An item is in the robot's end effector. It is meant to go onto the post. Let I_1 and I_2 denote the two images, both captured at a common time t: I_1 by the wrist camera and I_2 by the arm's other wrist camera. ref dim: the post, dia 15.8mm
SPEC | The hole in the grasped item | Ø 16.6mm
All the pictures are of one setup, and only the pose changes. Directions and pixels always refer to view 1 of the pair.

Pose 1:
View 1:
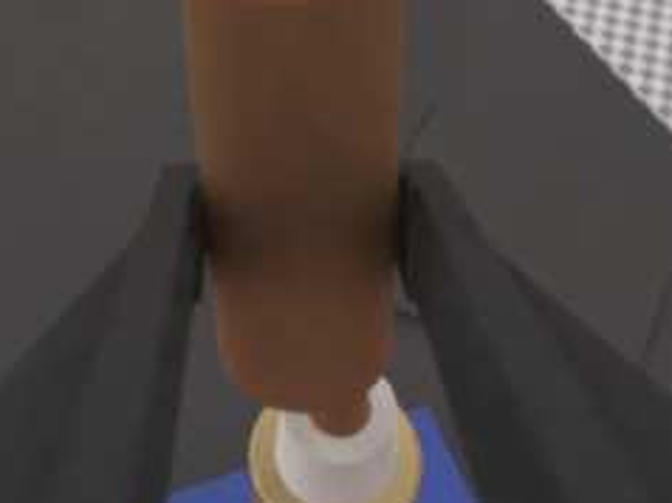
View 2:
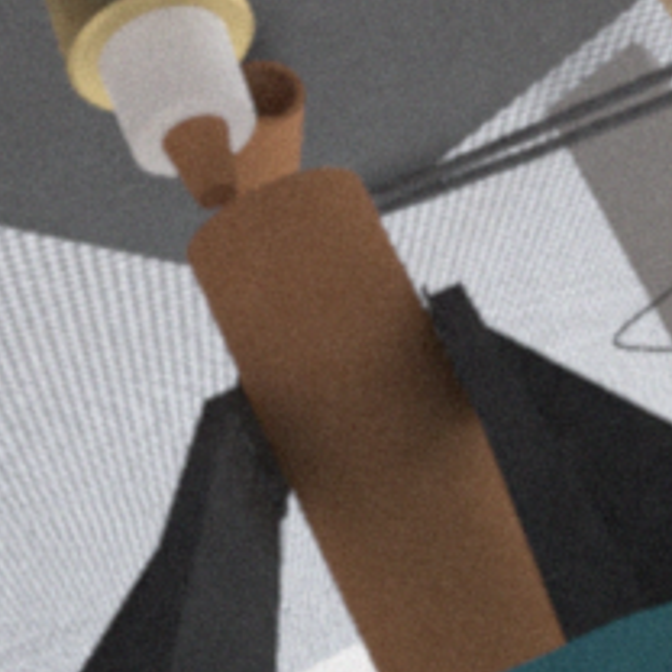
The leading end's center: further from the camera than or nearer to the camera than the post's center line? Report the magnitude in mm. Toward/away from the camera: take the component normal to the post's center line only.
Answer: Further, 1.8 mm

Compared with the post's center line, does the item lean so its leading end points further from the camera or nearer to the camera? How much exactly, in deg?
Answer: Nearer, 8°

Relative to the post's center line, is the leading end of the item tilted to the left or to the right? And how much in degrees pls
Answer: Right, 3°
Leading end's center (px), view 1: (305, 339)
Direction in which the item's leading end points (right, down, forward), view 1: [0.04, 0.79, 0.61]

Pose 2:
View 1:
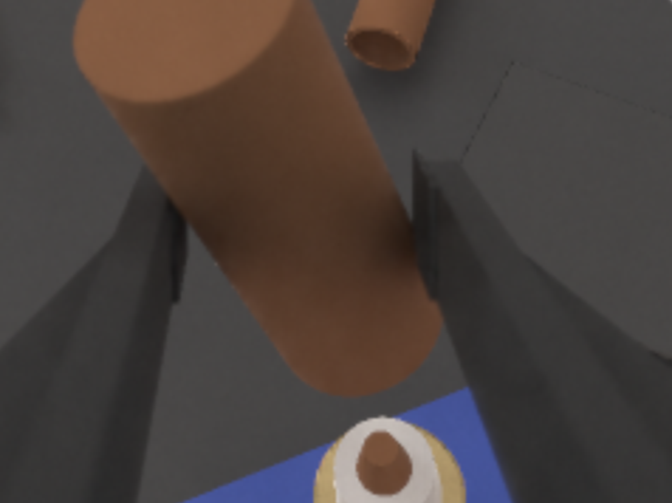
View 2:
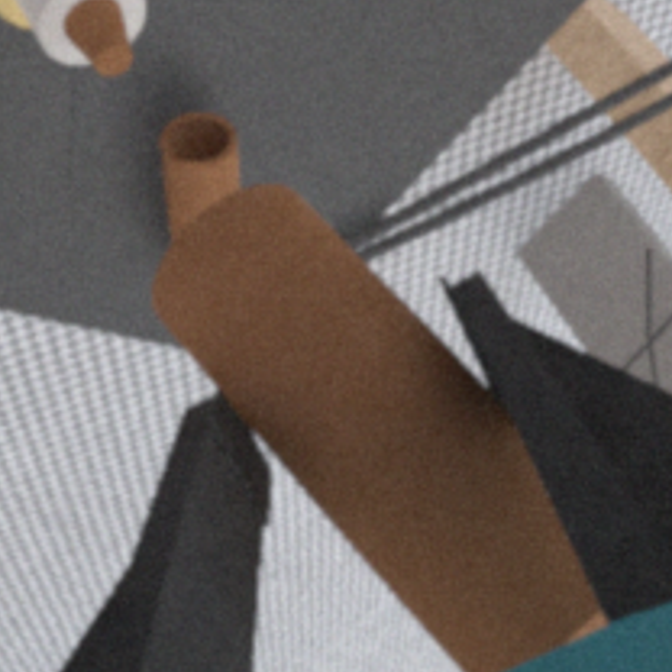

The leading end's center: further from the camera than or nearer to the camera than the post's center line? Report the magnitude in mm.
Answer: Further, 6.3 mm

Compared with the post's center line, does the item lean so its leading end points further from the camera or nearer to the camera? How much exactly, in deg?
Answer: Nearer, 6°

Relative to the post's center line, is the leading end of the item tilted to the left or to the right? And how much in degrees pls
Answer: Right, 10°
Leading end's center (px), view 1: (359, 315)
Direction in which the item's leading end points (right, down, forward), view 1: [0.32, 0.64, 0.70]

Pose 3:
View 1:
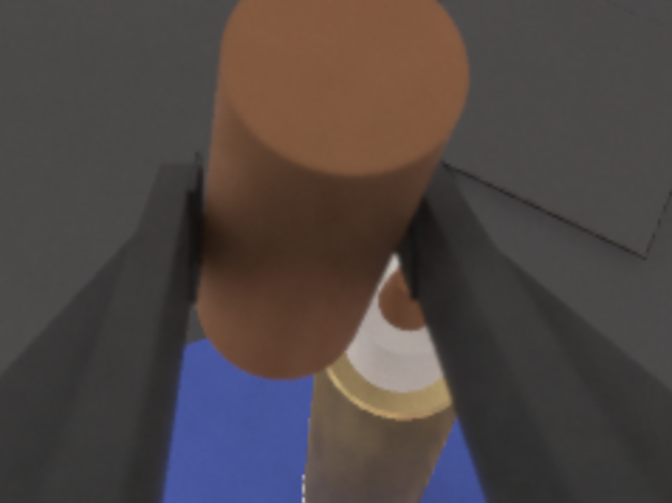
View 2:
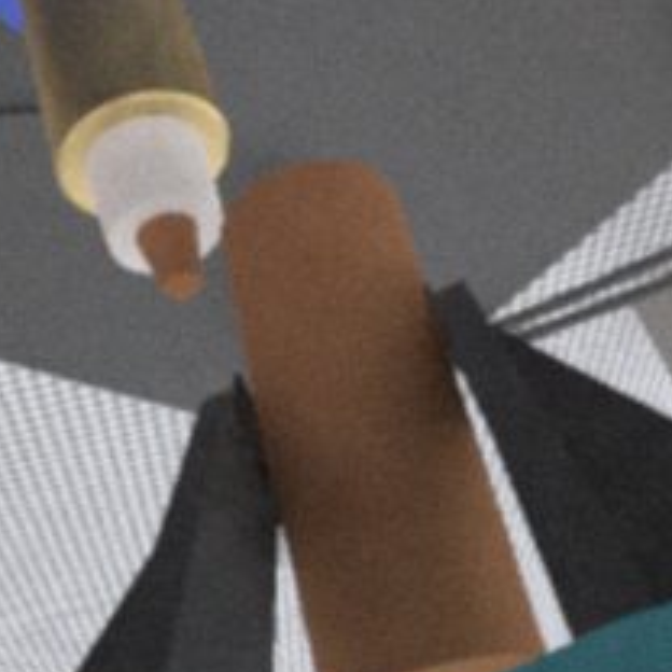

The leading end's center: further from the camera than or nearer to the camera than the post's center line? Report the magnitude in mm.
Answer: Nearer, 6.2 mm

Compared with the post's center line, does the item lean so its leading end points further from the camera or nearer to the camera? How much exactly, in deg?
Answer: Further, 1°

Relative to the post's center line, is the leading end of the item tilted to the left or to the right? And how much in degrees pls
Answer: Left, 5°
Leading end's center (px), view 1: (279, 296)
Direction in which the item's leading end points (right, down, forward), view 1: [-0.08, 0.53, 0.84]

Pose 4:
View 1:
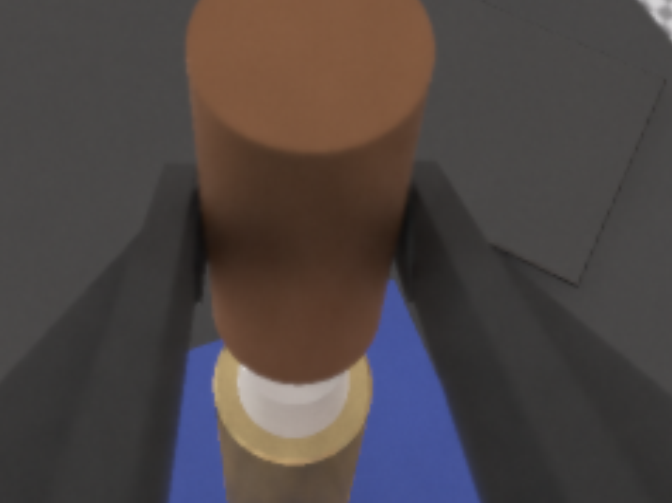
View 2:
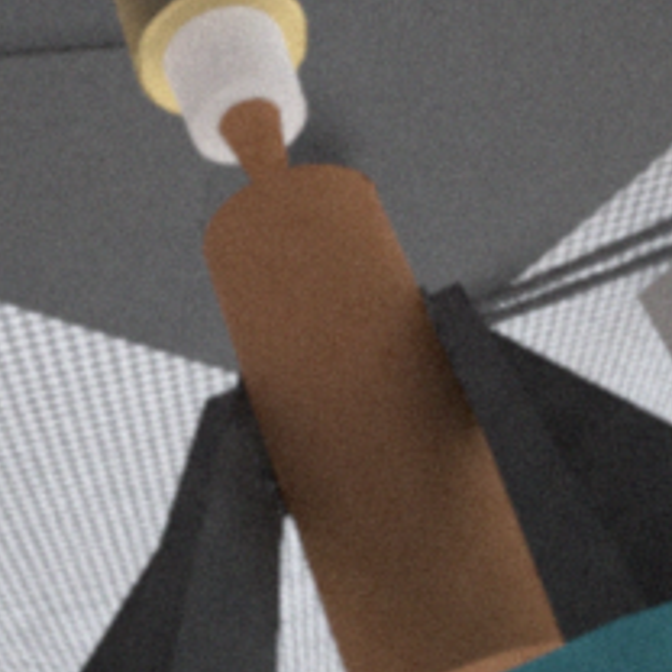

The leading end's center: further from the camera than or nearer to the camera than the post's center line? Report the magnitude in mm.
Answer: 0.0 mm

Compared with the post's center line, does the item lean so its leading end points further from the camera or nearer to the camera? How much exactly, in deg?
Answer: 0°

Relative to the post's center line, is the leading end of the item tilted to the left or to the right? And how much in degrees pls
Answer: 0°
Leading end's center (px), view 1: (297, 302)
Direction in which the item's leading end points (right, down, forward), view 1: [0.00, 0.56, 0.83]
